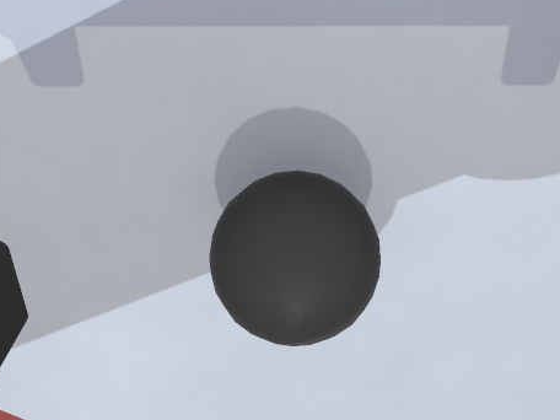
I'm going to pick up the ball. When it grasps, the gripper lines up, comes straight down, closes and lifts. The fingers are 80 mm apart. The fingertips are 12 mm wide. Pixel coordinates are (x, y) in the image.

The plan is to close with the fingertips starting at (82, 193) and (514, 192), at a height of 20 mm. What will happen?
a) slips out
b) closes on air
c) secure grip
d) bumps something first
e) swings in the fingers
a
